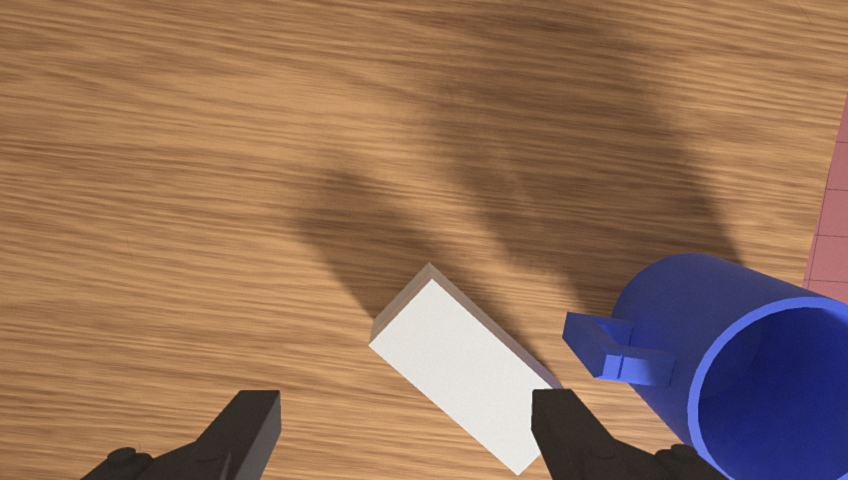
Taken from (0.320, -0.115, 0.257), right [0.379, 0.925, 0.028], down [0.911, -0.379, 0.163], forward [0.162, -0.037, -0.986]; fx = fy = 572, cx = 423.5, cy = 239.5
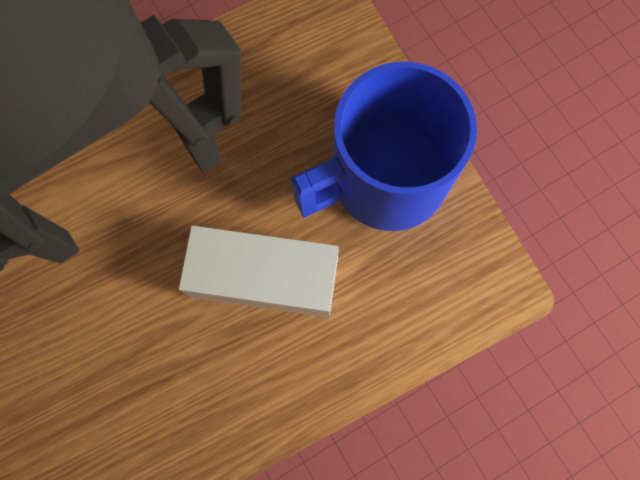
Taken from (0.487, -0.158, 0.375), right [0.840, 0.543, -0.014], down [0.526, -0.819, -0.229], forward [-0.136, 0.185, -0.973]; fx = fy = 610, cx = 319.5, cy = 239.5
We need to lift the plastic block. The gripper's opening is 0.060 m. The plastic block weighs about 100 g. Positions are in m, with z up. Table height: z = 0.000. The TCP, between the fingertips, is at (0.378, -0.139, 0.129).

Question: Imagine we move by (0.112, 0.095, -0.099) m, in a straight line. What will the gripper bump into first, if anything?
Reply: The mug

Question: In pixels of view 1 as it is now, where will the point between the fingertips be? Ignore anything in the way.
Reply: (707, 446)

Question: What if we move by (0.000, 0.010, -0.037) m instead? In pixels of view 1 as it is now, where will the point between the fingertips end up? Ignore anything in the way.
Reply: (437, 343)

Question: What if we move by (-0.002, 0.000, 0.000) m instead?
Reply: (403, 404)

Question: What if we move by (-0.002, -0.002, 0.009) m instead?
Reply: (393, 425)

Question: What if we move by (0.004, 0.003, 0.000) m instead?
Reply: (425, 422)
